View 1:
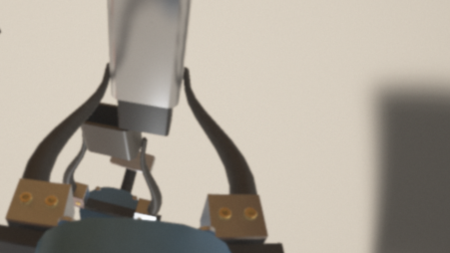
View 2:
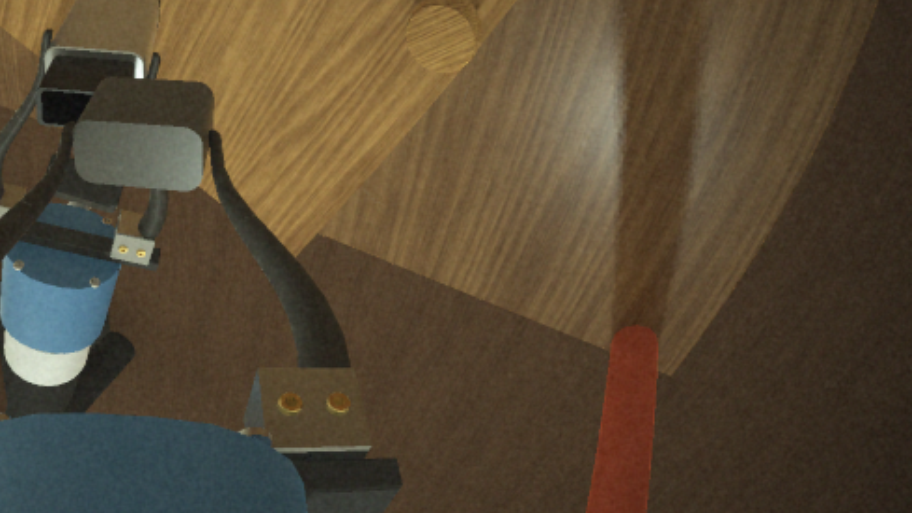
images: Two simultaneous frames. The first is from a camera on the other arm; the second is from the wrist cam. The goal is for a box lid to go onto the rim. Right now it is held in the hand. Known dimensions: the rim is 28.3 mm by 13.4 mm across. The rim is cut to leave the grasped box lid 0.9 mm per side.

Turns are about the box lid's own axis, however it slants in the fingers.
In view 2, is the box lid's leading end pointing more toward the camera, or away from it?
away
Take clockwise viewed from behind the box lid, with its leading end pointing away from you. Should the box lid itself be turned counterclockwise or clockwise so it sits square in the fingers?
clockwise
